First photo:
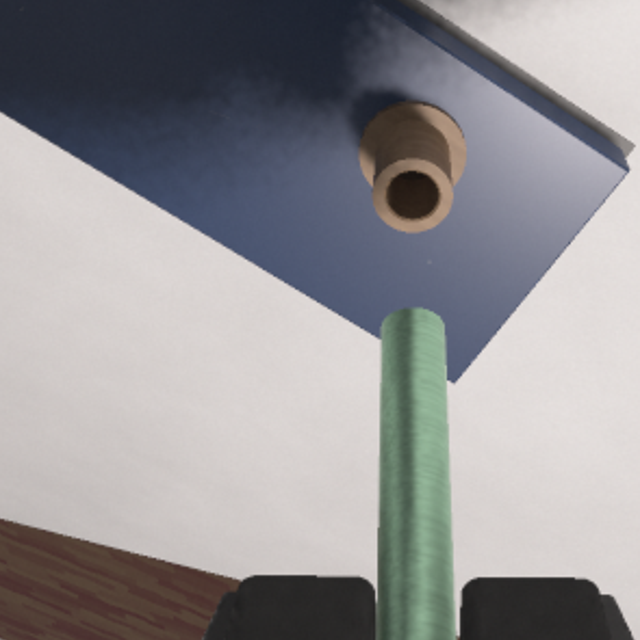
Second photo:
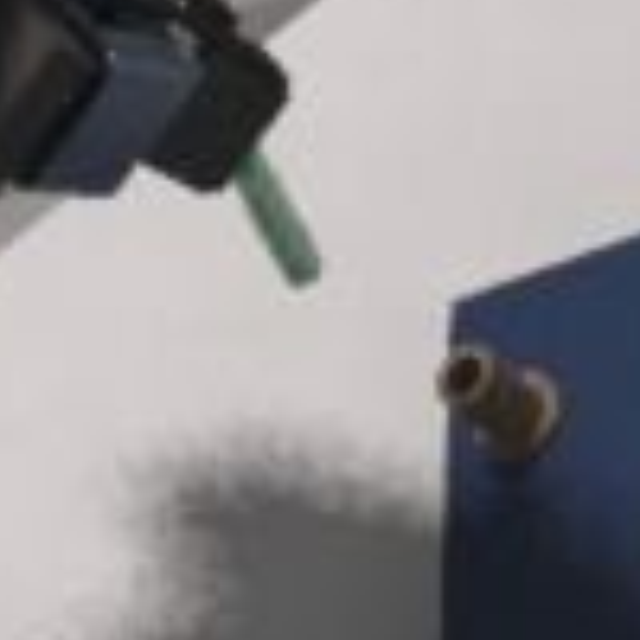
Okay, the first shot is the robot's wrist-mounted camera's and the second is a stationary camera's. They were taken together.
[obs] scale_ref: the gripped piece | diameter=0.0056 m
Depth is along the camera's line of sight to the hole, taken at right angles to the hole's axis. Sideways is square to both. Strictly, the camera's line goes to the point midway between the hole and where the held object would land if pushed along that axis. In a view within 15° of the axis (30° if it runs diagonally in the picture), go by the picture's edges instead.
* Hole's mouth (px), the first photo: (412, 196)
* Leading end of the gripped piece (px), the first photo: (413, 329)
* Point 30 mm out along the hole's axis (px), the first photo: (412, 329)
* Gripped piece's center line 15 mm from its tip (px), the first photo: (414, 473)
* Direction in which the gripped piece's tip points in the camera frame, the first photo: [0.01, -0.65, 0.76]
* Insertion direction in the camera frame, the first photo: [0.02, -0.38, 0.93]
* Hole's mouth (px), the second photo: (463, 375)
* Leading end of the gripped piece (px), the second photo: (303, 270)
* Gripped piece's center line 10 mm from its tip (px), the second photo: (274, 217)
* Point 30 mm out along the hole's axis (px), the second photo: (327, 272)
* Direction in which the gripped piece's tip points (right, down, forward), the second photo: [0.32, 0.62, 0.72]
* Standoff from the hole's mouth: 33.1 mm
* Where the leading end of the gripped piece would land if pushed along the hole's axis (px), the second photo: (453, 384)
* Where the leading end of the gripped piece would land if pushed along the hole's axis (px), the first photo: (413, 181)
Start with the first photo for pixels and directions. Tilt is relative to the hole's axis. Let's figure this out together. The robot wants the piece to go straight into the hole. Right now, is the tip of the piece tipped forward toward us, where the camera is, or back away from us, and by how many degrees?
Forward toward us, 19 degrees.
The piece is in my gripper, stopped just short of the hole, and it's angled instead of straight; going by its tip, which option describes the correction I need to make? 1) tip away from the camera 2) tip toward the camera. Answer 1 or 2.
1
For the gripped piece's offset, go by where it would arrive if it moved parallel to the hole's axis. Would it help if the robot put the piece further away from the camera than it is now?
Yes
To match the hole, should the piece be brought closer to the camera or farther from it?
Farther
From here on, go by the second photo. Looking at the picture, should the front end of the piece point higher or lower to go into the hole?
higher
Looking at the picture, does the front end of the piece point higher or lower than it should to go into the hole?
lower
